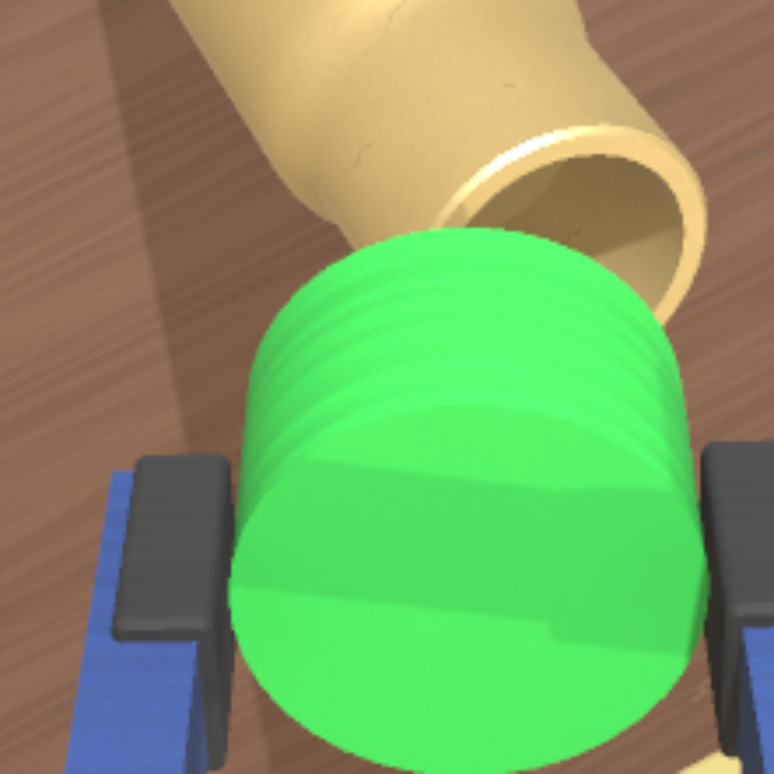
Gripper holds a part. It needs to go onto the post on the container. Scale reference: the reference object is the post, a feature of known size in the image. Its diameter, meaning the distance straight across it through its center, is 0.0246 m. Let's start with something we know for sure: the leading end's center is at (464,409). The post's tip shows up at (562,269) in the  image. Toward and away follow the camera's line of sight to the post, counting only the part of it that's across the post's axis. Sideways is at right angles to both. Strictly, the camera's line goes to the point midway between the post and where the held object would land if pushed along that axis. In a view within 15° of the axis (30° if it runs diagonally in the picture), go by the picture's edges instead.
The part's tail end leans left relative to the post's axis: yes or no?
yes

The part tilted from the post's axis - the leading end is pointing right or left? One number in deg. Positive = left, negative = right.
-17

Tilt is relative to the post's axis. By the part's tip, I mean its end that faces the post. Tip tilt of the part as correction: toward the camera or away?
As correction, the tip should be tilted 14° toward the camera.

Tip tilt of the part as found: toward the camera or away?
As found, the tip is tilted 14° away from the camera.

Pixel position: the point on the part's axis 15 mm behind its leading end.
(468,545)

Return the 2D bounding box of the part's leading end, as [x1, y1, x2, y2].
[248, 226, 681, 577]

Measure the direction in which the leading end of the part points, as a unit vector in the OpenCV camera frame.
[-0.02, -0.54, 0.84]

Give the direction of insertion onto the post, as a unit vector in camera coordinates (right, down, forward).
[-0.39, -0.55, 0.74]

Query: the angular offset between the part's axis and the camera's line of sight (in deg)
36

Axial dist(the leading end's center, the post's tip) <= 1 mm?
no

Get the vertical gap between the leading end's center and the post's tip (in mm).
11.7

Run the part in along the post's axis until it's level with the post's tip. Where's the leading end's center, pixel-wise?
(403,314)

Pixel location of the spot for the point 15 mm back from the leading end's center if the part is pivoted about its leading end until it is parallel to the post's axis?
(552,545)
